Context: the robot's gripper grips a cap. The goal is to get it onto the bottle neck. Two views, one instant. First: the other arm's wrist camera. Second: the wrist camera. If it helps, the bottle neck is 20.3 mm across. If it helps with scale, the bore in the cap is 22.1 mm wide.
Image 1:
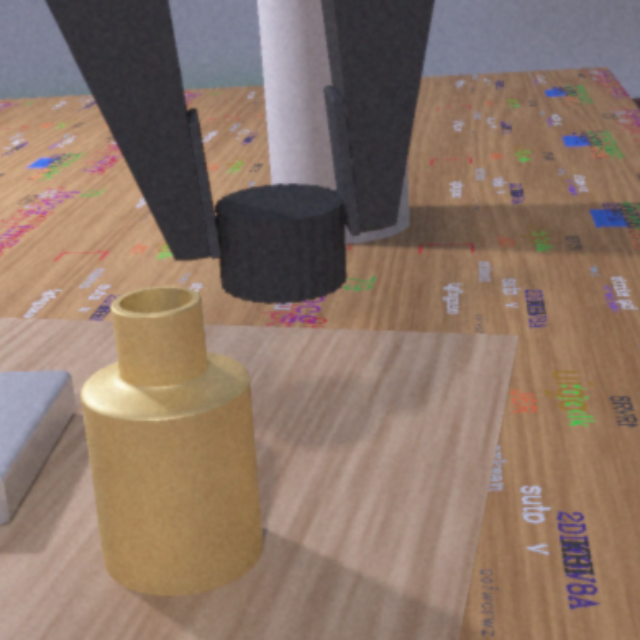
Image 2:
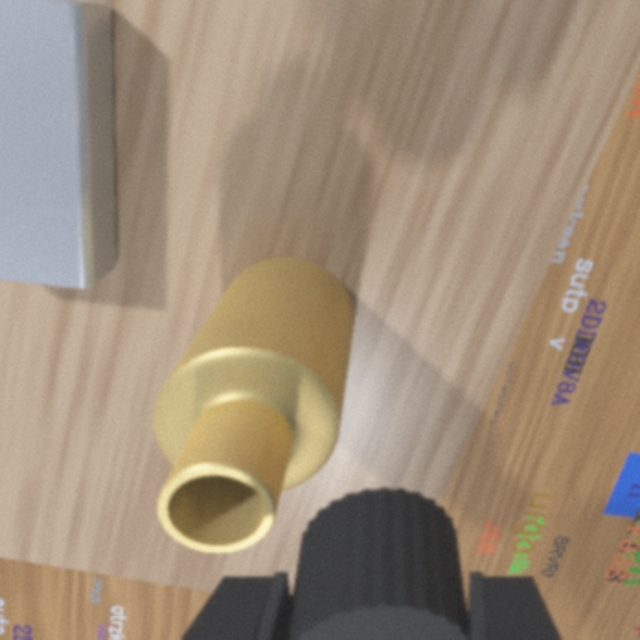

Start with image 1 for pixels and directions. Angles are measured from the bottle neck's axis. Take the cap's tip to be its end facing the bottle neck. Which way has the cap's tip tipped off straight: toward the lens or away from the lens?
Away from the lens, by 3°.
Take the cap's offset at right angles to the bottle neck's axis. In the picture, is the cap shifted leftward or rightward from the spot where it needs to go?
It's shifted rightward.
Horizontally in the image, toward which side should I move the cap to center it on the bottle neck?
The left.
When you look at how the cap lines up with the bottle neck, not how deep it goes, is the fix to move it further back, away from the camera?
Yes
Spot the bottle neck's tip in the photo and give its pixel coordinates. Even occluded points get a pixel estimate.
[156, 300]
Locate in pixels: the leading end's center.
[283, 280]
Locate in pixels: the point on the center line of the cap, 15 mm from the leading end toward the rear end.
[280, 214]
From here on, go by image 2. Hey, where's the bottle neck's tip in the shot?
[216, 511]
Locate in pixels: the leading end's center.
[379, 544]
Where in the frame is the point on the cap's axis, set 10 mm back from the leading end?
[378, 607]
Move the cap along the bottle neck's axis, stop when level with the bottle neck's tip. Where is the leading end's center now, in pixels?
[380, 524]
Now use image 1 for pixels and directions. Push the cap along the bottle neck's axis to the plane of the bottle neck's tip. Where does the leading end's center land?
[284, 296]
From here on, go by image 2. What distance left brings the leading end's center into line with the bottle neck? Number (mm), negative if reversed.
28.8
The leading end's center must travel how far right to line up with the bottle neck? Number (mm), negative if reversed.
-28.8
